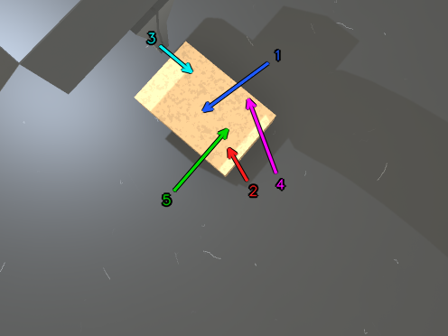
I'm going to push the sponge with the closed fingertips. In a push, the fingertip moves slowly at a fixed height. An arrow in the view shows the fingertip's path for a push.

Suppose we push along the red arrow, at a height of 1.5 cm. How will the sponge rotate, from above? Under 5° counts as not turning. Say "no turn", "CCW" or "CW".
no turn
